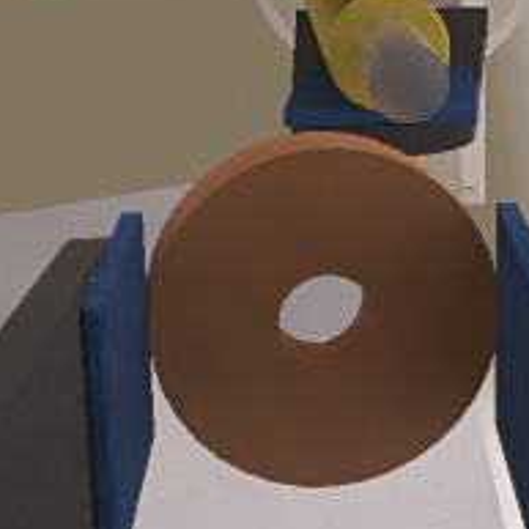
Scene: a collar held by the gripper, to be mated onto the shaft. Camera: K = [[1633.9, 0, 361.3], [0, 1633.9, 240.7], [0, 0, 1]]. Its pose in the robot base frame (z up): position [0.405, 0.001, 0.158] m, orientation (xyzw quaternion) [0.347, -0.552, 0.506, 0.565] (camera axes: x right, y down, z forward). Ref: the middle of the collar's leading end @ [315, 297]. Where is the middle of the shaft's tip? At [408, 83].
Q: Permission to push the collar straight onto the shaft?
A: Not yet. Swing the collar's back end 5° to the left, pivoting on its leading end. Shift the collar 10.4 mm to the right and 20.5 mm toward the top of the picture. Then guide it straight on.
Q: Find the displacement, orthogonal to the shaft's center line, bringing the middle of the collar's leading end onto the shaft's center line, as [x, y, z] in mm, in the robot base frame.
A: [19.0, 1.4, 12.7]
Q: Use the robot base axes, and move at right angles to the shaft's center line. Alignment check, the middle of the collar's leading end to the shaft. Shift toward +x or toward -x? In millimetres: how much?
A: 19.0 mm +x
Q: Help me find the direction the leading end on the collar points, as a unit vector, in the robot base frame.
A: [0.01, -1.00, 0.03]
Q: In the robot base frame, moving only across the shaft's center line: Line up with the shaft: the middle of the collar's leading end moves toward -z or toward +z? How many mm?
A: 12.7 mm +z
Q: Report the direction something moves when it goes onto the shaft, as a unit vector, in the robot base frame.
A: [0.00, -0.99, 0.11]
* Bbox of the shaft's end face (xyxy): [368, 43, 448, 123]
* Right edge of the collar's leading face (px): [480, 289]
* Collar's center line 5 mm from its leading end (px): [322, 312]
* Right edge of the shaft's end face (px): [449, 82]
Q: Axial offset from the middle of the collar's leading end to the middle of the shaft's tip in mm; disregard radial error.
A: Unclear when looking along the axis: probably 0 to 17 mm. A side view would help.
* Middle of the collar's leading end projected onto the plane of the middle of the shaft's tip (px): [311, 273]
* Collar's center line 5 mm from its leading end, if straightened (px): [318, 312]
